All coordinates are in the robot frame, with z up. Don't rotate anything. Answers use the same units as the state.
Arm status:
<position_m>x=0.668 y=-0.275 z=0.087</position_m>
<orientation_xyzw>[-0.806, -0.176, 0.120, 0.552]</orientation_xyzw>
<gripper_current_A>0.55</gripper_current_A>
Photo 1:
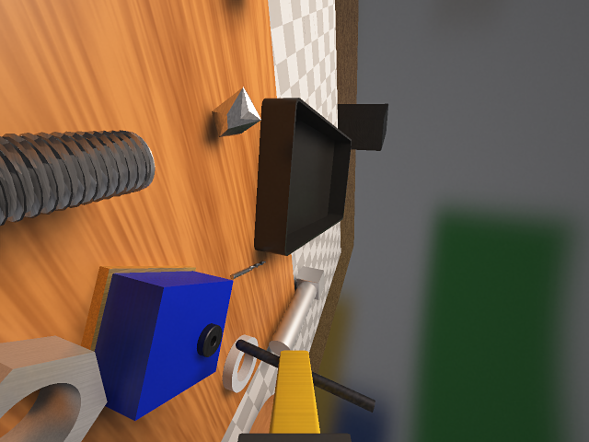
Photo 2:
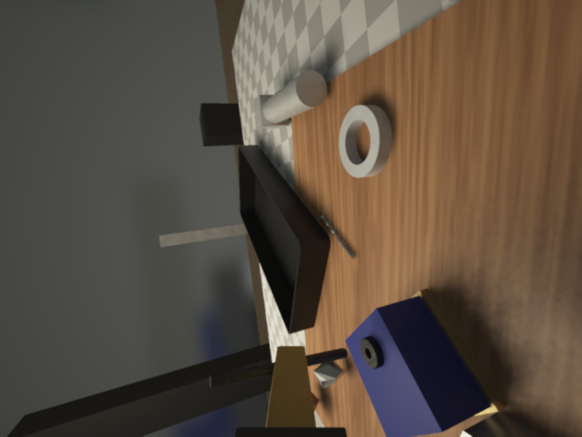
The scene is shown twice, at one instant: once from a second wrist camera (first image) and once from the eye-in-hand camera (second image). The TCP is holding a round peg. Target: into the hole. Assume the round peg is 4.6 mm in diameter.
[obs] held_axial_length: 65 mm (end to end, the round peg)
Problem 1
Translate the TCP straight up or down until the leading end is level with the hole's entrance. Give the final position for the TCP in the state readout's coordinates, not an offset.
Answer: x=0.668 y=-0.275 z=0.077
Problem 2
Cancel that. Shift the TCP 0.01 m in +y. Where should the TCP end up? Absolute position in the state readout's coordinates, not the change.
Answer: x=0.668 y=-0.265 z=0.087
